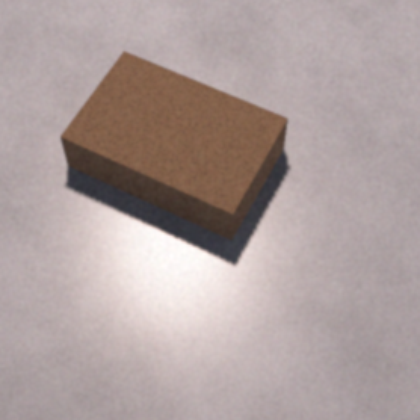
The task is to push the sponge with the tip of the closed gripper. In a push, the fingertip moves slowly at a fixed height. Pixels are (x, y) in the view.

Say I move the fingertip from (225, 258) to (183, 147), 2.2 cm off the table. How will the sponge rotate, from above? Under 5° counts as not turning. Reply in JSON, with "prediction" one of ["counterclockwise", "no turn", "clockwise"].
{"prediction": "counterclockwise"}
